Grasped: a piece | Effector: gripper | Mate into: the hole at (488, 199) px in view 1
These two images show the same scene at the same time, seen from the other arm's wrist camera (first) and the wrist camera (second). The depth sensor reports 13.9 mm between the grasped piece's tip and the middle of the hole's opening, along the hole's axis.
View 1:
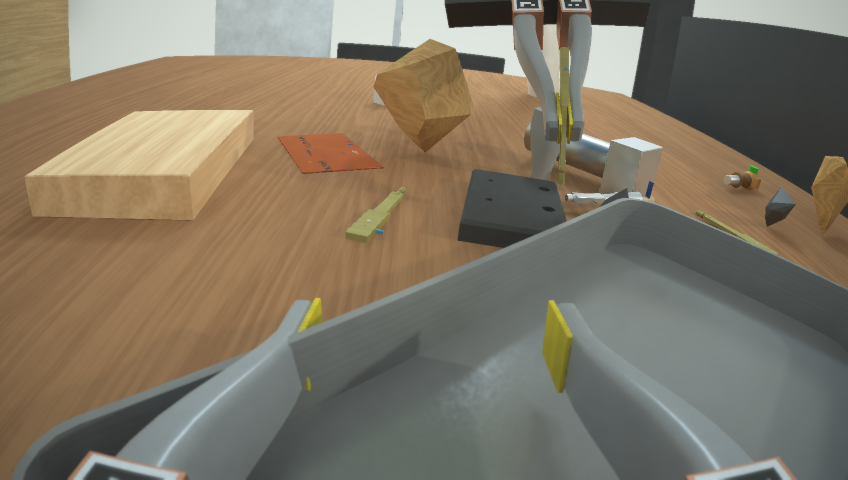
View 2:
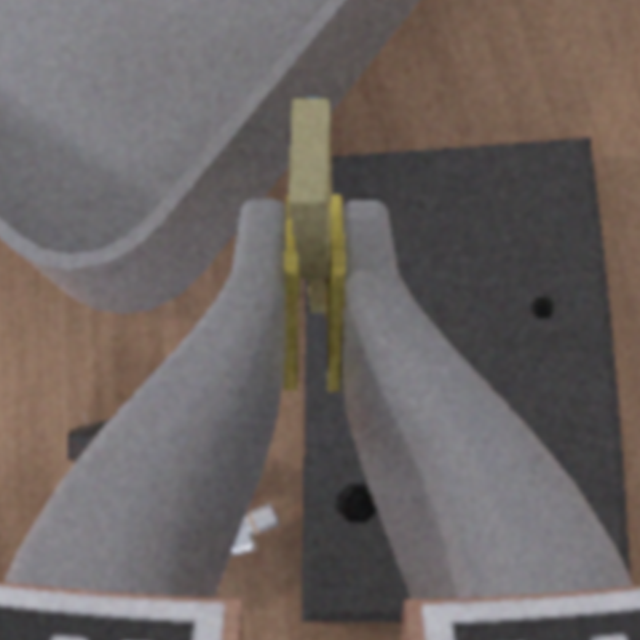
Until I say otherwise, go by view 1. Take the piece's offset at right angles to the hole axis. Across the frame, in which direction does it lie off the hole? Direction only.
right
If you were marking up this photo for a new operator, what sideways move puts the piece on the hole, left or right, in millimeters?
Left, 34 mm
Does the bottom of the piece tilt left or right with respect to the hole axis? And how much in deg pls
right, 8°
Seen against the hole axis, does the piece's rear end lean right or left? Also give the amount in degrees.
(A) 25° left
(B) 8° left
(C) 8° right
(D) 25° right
B
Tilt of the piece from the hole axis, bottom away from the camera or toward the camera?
toward
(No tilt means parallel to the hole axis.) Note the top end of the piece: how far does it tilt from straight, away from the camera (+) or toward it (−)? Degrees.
5°
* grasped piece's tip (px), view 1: (561, 183)
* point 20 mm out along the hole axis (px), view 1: (494, 161)
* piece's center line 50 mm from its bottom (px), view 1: (564, 81)
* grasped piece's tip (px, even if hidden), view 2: (320, 301)
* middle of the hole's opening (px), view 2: (542, 307)
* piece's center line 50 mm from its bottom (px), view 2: (313, 203)
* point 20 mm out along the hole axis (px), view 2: (549, 268)
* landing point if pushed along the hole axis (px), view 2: (333, 325)
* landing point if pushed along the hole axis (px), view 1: (555, 209)
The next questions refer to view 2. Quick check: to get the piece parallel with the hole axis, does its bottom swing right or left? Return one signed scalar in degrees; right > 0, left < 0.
7
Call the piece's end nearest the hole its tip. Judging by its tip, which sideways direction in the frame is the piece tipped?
Left
